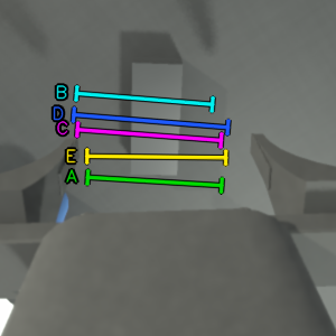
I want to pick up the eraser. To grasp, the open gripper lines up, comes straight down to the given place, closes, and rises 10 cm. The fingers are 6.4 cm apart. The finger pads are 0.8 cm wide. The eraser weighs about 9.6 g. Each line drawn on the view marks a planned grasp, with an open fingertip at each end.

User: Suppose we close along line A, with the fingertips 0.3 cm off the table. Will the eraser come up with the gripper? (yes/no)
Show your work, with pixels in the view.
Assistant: Open fingertips: (87, 177) and (221, 185)
Way in: clear.
Between the pads: nothing. They close 0.5 cm to the side of it.
Answer: no
